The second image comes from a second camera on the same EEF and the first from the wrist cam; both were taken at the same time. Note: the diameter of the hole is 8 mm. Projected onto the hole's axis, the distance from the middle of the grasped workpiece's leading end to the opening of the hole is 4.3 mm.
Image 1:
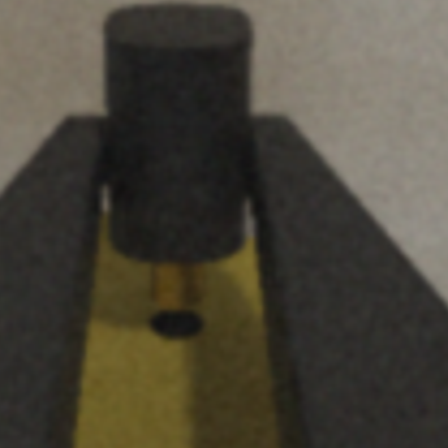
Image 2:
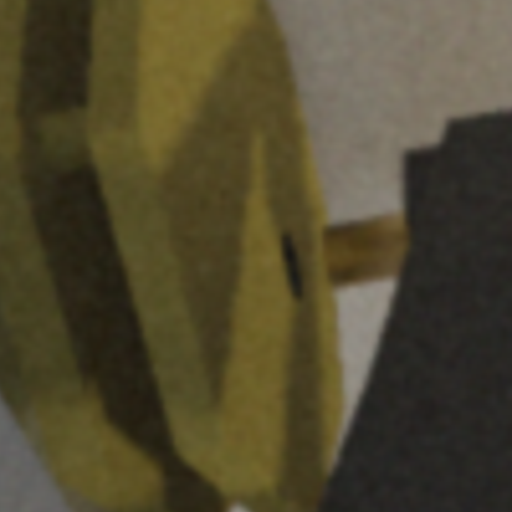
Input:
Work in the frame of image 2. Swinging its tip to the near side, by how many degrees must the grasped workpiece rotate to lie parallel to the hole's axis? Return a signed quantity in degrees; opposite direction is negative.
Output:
-0.1
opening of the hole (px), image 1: [176, 323]
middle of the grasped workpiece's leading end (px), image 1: [177, 295]
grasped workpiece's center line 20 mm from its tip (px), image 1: [177, 161]
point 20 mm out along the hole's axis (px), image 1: [176, 192]
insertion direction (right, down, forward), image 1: [0.00, 0.93, 0.37]
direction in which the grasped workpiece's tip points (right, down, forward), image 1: [0.00, 0.93, 0.37]
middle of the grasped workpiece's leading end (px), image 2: [329, 258]
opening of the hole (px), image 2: [292, 266]
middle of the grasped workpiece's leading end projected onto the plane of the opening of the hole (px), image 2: [292, 265]
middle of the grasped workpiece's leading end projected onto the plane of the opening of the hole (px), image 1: [177, 322]
